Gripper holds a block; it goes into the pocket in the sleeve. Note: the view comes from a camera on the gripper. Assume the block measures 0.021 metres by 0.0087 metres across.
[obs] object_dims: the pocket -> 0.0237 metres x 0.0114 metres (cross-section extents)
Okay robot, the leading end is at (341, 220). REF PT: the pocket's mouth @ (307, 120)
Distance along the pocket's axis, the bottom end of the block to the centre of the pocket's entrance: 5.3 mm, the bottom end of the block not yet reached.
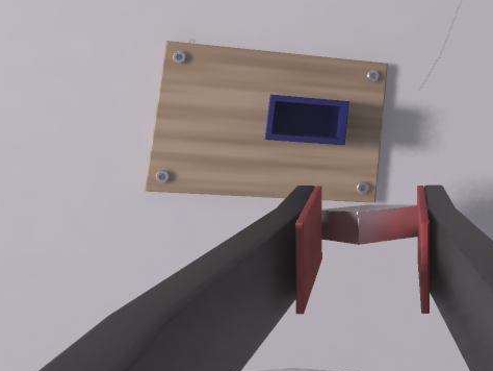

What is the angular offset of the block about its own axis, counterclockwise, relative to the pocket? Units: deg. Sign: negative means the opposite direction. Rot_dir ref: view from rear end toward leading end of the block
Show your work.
Across its leading end, its midline runs from (341, 207) to (342, 234)
Matched to the pocket, that would run from (342, 207) to (340, 234)
So it's rolled about 6° counterclockwise
=> +6

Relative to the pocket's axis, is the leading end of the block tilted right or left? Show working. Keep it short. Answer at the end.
Leading end at (341, 220)
30 mm back along its center line: (382, 223)
If it were straight, that would be at (353, 243)
The difference has a component of 29.7 px right
At about 3.41 px/mm, that's 29.7 / 3.41 = 8.7 mm
Its rear end leans asin(8.7 / 30) = 17° that way, so its leading end points left
=> left

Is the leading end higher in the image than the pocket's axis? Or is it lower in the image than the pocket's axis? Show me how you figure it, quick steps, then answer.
Leading end at (341, 220), pocket at (307, 120)
Gap along the axis ≈ 5.3 mm
Pushed straight in, it lands at (339, 217)
Its miss has a component of 98.3 px toward the bottom of the picture
Scale that way ≈ 2.94 px/mm
Offset = 98.3 / 2.94 = 33.4 mm
=> lower

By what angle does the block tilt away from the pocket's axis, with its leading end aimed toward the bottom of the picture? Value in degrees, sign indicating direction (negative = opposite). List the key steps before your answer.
Leading end at (341, 220)
30 mm back along its center line: (382, 223)
If it were straight, that would be at (353, 243)
The difference has a component of 17.0 px toward the top of the picture
At about 3.57 px/mm, that's 17.0 / 3.57 = 4.8 mm
Its rear end leans asin(4.8 / 30) = 9° that way, so its leading end points toward the bottom of the picture
=> +9

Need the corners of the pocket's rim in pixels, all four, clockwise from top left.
(275, 100), (343, 106), (339, 139), (271, 134)

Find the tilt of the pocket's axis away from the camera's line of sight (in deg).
4°
